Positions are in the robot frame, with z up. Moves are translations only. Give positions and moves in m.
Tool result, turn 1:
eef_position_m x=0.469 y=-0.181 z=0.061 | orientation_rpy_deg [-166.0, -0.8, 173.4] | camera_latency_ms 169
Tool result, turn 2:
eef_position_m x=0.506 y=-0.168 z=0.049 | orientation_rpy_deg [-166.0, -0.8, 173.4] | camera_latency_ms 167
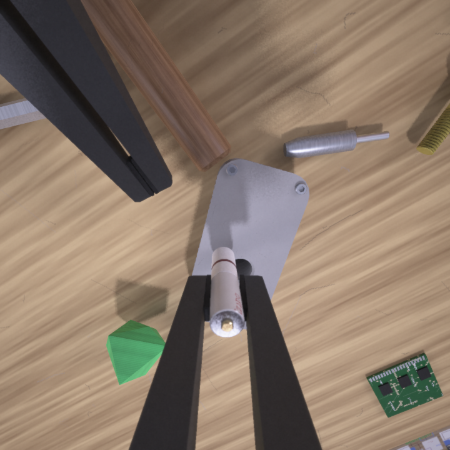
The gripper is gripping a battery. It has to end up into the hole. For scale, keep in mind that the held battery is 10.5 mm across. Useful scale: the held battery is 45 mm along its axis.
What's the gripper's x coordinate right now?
0.506
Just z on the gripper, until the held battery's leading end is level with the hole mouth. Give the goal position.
x=0.506 y=-0.168 z=0.044
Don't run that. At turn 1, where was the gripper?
x=0.469 y=-0.181 z=0.061
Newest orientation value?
[-166.0, -0.8, 173.4]
